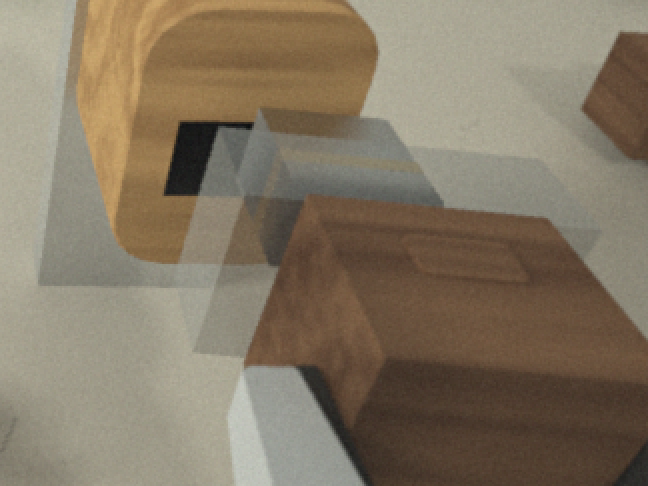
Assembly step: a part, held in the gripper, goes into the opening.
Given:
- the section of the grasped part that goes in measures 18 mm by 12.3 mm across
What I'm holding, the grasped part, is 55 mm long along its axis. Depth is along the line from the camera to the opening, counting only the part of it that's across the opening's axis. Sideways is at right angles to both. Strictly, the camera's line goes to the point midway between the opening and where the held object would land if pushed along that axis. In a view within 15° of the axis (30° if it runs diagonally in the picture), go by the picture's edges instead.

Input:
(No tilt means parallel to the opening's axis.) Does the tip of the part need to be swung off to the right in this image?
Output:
No.

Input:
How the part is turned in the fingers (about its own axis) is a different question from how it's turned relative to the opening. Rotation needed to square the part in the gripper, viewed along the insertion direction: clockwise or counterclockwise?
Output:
Counterclockwise

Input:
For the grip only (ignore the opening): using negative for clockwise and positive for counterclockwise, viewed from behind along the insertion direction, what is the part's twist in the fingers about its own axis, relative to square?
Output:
-3°

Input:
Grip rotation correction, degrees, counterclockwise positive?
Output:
+3°

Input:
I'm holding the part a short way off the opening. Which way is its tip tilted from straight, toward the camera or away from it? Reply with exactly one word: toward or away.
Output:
away

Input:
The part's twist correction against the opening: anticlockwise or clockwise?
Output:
The twist correction is anticlockwise.

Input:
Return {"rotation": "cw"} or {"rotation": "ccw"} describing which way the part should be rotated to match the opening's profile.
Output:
{"rotation": "ccw"}

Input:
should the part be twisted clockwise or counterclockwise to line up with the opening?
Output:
counterclockwise

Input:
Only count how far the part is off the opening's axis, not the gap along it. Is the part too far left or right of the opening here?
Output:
right

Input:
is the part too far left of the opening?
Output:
no

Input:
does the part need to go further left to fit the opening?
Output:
yes

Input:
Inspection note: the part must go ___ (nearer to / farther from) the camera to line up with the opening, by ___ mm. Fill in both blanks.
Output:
Farther from, 1.9 mm

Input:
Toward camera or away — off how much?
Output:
1.9 mm toward the camera.
